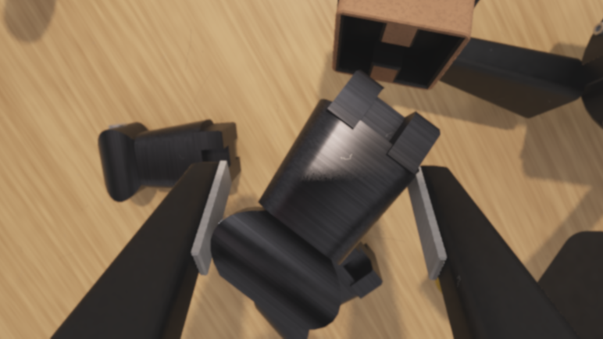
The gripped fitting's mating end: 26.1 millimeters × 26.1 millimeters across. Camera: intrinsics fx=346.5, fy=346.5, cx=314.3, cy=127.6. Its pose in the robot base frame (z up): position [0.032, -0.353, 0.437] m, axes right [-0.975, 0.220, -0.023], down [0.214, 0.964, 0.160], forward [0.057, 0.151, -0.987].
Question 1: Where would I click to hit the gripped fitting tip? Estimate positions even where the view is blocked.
[385, 110]
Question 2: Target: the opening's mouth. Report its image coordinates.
[390, 57]
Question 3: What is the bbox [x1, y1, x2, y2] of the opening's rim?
[337, 19, 459, 86]
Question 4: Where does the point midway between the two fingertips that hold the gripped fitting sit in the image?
[319, 173]
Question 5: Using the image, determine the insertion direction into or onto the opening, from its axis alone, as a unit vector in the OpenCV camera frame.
[0.22, -0.93, 0.29]
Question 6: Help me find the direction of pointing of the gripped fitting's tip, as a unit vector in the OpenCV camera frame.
[0.59, -0.78, 0.20]
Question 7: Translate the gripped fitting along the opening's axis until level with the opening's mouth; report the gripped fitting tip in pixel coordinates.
[391, 72]
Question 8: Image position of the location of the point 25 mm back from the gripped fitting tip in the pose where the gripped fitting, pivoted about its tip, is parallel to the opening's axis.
[369, 197]
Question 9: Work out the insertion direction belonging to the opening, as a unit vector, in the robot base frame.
[-0.40, -0.80, -0.44]
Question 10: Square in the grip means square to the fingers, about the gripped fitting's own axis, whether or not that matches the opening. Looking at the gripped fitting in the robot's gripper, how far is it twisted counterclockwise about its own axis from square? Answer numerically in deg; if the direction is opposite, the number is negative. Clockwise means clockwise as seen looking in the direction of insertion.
-8.2
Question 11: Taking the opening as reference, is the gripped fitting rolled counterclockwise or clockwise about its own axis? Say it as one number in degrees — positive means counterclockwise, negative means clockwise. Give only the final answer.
-9.5
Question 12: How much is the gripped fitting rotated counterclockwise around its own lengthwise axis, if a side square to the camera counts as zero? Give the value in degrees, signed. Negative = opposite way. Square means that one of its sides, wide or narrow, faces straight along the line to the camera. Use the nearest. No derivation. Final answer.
-6.7
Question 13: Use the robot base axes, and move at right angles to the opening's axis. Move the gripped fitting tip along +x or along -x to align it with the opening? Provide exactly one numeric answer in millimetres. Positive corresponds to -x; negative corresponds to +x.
-1.1
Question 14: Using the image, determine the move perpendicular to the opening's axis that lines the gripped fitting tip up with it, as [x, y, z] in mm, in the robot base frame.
[1.1, -4.6, 7.4]
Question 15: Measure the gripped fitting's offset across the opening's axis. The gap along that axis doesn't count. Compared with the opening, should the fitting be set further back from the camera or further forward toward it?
Further forward
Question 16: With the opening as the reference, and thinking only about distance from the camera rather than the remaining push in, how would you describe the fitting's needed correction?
Closer to the camera
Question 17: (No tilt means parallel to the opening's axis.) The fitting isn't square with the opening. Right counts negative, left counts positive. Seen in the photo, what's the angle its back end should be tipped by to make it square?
-23.7°
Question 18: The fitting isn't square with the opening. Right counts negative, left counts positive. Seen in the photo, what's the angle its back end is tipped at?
23.7°
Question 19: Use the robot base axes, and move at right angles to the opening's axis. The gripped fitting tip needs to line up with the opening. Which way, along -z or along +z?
+z
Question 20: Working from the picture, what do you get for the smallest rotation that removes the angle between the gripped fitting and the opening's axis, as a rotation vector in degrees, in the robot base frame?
[0, -11, 21]
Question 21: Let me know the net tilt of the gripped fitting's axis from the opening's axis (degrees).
23.7
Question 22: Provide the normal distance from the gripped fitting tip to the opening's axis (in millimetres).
8.8
